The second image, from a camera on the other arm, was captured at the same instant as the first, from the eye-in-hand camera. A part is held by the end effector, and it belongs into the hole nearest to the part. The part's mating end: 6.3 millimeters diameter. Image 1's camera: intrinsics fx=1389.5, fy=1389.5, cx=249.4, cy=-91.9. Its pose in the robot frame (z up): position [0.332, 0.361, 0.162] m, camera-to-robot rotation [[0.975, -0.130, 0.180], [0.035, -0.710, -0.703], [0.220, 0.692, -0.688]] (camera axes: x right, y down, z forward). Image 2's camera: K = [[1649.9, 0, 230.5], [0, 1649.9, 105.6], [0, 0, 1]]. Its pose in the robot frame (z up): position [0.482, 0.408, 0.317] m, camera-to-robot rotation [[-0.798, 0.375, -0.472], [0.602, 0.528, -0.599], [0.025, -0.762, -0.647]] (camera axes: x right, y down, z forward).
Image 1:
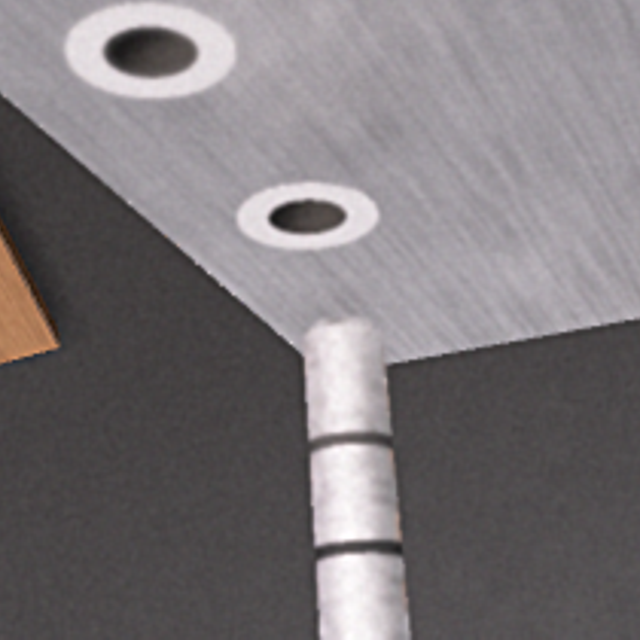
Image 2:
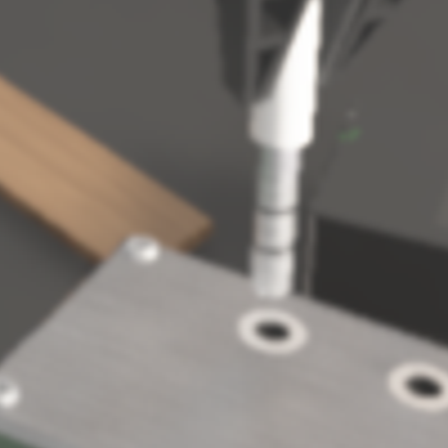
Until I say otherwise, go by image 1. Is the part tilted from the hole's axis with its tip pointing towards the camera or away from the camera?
Towards
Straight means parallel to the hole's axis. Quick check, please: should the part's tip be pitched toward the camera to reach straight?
No
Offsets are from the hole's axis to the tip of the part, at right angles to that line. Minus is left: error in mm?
2.4 mm
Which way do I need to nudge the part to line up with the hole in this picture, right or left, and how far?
Left, 2.4 mm
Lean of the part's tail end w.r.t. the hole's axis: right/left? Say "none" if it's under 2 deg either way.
none
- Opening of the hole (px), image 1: (307, 217)
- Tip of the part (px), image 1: (341, 324)
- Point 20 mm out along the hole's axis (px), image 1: (318, 457)
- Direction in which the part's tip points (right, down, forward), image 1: [-0.04, -0.83, 0.56]
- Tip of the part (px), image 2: (270, 290)
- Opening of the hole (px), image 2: (272, 331)
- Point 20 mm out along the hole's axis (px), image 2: (288, 236)
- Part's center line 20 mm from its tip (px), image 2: (276, 188)
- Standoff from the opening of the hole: 9.6 mm
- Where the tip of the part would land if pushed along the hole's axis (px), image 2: (262, 335)
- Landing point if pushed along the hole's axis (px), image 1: (335, 215)
